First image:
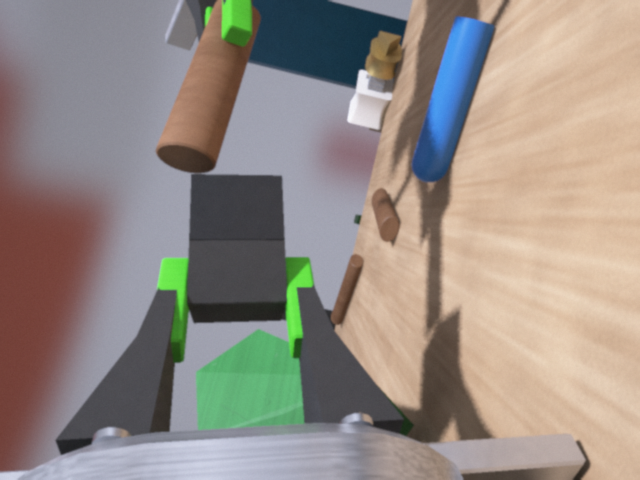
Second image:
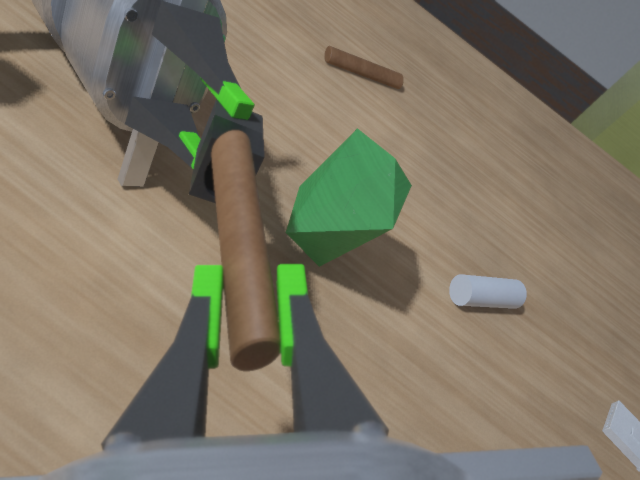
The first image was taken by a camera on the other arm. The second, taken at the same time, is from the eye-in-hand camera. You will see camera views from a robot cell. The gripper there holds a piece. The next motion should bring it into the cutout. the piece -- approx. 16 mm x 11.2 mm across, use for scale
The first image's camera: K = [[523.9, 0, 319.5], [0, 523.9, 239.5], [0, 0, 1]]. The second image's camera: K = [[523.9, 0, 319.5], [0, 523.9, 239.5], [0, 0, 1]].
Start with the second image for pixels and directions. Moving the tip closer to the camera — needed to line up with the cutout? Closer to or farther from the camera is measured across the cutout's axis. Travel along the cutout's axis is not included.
no
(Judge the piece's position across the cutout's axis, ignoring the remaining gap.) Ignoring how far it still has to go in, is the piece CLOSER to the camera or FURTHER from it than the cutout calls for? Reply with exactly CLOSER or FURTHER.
CLOSER
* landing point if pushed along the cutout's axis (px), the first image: (184, 185)
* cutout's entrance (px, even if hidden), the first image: (237, 191)
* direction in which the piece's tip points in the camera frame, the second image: [-0.19, -0.78, 0.60]
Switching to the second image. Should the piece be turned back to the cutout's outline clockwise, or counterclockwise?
clockwise
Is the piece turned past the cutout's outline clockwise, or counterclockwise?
counterclockwise
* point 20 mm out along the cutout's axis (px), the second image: (223, 209)
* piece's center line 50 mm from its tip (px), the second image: (248, 287)
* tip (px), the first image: (185, 159)
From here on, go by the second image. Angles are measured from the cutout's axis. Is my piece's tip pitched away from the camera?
No.
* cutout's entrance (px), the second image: (226, 176)
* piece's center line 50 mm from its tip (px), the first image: (225, 45)
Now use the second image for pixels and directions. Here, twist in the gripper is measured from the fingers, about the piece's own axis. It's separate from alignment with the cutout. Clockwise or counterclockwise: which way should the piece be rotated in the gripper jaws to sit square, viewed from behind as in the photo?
Counterclockwise
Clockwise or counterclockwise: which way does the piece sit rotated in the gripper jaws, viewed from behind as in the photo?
Clockwise
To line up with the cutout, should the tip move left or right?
left
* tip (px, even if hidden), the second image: (230, 149)
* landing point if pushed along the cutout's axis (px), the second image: (231, 138)
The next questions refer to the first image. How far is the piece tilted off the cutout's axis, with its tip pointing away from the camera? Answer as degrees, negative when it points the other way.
-11
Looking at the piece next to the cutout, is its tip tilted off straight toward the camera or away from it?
Its tip is tilted off toward the camera.
